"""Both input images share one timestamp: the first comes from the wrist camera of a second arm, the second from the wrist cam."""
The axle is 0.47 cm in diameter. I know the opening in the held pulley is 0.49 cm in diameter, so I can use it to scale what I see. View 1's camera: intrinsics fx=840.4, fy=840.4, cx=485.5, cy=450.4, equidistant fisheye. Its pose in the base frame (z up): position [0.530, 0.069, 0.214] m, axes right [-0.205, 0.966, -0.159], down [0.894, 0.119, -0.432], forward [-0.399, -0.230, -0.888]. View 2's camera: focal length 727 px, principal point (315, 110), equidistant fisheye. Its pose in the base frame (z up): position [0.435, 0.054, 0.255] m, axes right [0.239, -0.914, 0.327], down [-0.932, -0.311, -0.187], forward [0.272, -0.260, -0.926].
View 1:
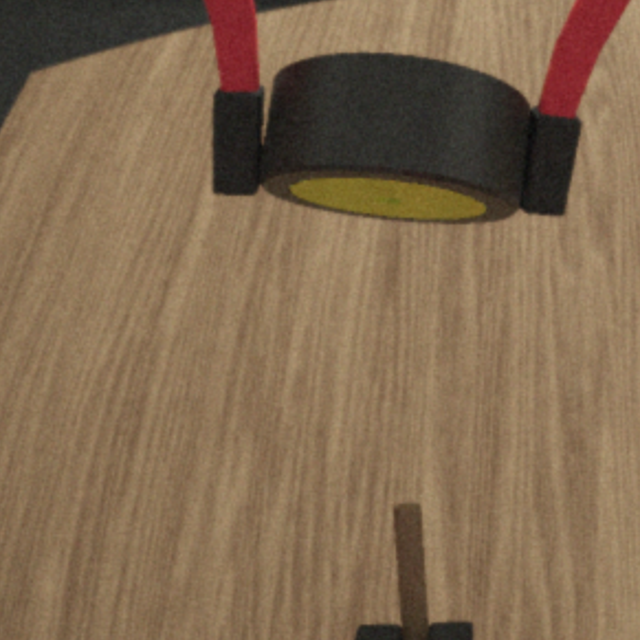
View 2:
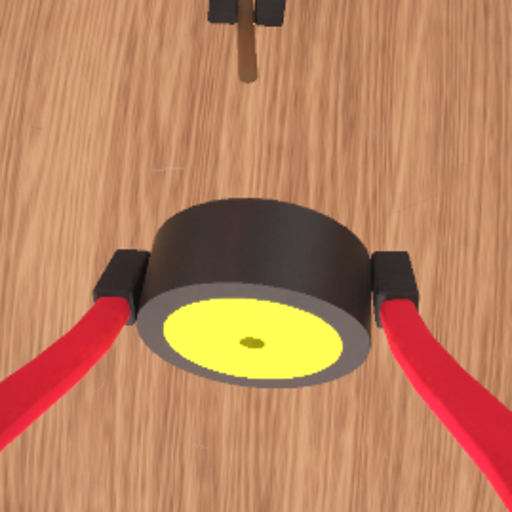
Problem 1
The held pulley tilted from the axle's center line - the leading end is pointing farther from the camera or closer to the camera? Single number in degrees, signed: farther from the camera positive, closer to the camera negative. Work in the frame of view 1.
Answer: -2
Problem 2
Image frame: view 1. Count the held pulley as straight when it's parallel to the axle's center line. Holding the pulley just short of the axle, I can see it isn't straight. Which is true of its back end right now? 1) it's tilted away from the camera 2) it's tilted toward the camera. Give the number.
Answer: 1
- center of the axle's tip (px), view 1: (407, 506)
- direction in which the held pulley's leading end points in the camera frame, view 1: [-0.11, 0.99, 0.10]
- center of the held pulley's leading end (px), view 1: (388, 200)
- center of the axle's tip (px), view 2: (248, 75)
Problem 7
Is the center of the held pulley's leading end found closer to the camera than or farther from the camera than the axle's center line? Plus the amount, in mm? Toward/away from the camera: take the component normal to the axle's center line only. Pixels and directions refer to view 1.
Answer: farther, 5.4 mm
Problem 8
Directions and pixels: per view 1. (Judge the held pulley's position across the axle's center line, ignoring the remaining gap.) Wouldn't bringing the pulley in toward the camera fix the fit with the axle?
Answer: Yes
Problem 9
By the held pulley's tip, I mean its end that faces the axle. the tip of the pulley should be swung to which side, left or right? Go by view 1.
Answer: right
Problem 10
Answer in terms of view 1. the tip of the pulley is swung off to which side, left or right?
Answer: left
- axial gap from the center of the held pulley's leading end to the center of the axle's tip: 50.3 mm
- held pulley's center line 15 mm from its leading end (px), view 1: (398, 114)
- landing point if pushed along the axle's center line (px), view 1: (403, 499)
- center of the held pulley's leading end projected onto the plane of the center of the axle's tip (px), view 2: (250, 92)
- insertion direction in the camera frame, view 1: [0.04, 0.99, 0.16]
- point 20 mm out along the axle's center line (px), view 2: (251, 134)
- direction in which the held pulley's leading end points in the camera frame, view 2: [0.05, -0.71, 0.70]
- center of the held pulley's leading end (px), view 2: (261, 262)
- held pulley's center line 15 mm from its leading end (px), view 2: (254, 328)
